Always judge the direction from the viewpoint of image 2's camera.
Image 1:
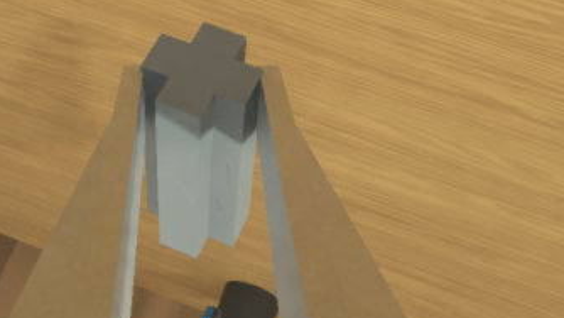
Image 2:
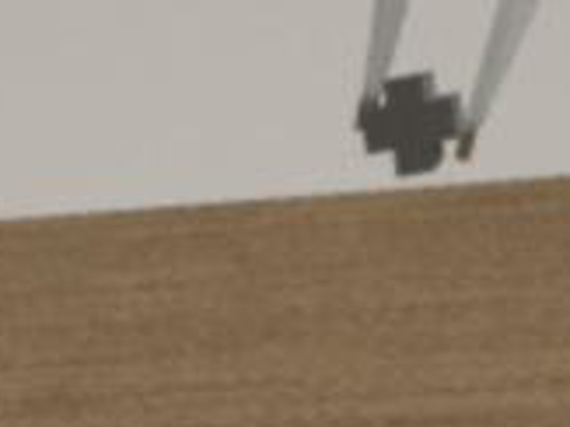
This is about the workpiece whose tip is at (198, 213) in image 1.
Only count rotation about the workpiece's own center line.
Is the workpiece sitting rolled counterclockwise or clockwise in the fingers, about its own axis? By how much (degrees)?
Counterclockwise, 25.2 deg
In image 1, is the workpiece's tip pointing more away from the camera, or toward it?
Away
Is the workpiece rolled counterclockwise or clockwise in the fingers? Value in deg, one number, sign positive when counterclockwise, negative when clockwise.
25.2
